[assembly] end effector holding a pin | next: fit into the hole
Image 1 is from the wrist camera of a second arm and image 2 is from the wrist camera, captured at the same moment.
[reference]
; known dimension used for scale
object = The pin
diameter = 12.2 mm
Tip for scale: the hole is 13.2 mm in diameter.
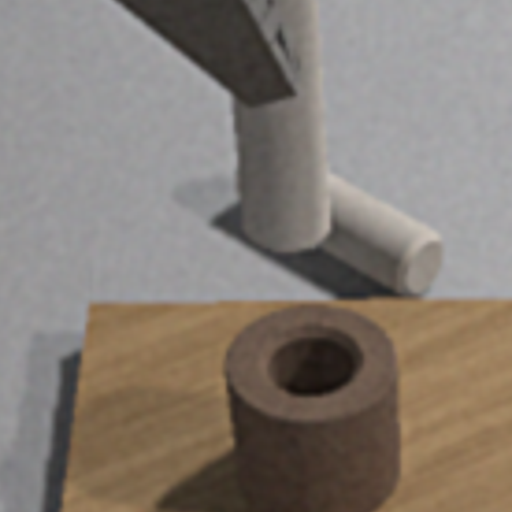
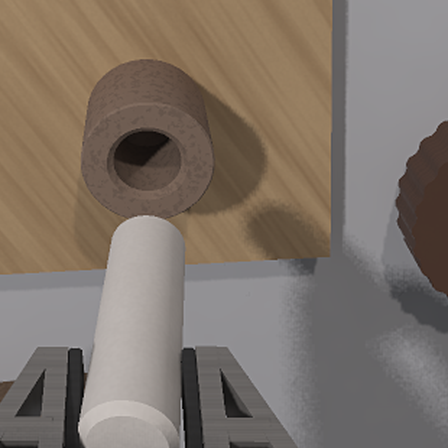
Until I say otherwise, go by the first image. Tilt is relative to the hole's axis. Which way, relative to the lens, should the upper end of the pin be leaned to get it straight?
Toward the lens
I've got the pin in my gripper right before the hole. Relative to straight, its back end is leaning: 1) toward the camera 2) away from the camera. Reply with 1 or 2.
2
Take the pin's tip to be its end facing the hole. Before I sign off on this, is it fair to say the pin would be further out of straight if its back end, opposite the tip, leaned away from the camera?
Yes
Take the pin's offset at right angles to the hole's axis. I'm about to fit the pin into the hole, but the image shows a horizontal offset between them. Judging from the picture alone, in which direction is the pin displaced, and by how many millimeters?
Left, 2 mm.
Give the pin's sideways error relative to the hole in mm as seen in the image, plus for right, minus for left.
-2 mm
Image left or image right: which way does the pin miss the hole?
Image left
